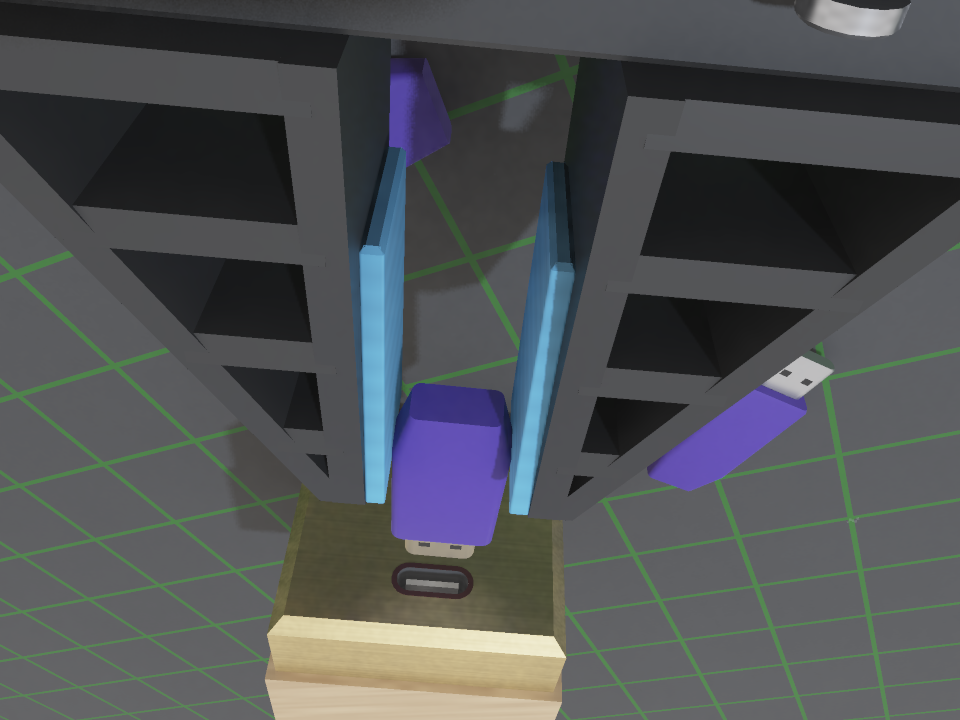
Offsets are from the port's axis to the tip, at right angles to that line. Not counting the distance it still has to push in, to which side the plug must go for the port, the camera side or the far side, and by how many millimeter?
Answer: To the camera side, 0.7 mm.
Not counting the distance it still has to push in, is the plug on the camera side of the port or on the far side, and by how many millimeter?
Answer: On the far side, 0.7 mm.
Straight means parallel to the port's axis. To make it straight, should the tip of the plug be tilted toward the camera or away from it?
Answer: The tip should be tilted 6.6° toward the camera.
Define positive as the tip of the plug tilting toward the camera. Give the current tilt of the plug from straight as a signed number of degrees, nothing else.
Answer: -6.6
